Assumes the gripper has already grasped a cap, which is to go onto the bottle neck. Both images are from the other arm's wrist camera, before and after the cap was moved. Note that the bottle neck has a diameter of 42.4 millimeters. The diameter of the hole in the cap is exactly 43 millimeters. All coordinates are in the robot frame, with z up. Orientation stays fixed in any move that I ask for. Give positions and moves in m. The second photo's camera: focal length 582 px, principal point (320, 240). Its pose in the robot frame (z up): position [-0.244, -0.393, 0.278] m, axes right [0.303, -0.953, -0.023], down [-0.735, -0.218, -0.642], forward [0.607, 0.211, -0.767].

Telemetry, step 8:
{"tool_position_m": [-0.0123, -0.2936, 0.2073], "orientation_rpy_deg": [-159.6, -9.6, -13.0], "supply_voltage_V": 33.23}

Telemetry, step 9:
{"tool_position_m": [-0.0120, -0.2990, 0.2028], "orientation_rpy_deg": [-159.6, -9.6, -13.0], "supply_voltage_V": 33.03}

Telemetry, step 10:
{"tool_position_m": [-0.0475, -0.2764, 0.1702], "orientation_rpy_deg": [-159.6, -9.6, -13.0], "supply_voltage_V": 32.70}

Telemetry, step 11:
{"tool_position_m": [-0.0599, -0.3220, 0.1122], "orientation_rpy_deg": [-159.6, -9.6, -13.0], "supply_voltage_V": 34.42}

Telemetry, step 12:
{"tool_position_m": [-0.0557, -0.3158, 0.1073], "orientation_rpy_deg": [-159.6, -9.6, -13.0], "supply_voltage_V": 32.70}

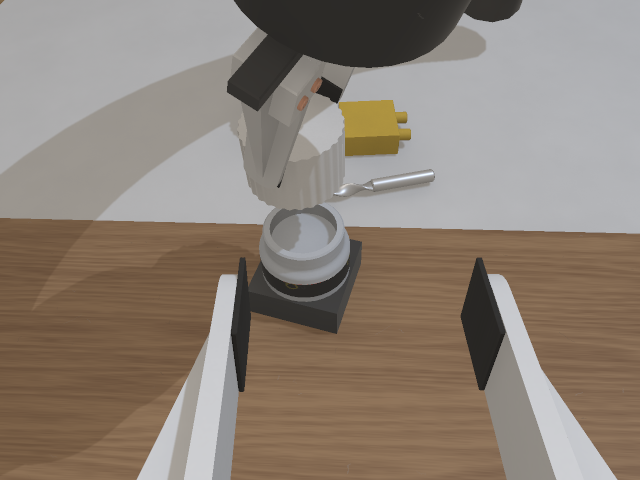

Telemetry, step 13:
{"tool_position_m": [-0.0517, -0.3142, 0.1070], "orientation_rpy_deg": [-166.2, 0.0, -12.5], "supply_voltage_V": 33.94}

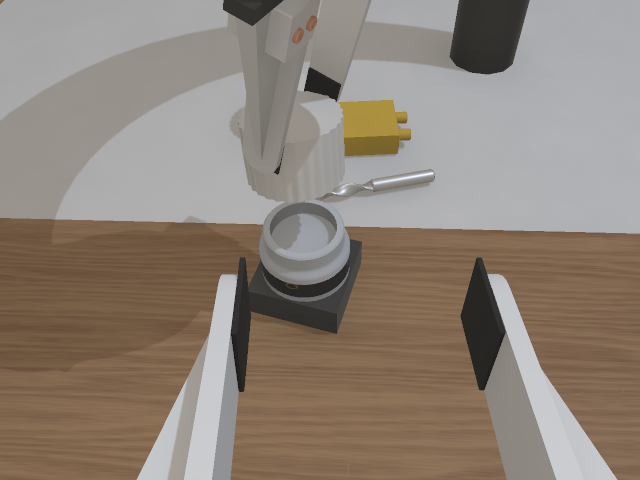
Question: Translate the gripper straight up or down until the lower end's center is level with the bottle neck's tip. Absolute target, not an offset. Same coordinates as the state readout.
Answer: [-0.0517, -0.3142, 0.0739]
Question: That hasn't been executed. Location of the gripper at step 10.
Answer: [-0.0475, -0.2764, 0.1702]
